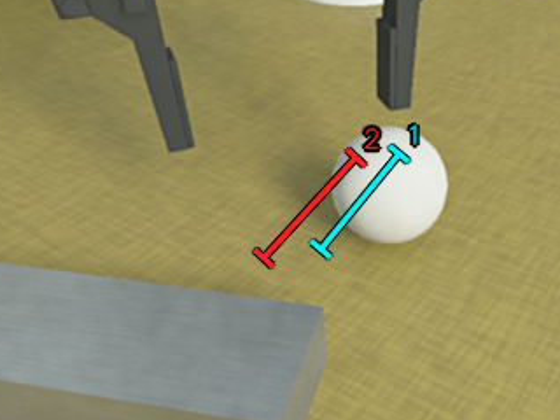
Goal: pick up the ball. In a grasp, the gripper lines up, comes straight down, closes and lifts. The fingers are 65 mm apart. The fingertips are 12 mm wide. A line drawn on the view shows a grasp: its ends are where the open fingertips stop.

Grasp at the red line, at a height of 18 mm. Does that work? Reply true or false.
false
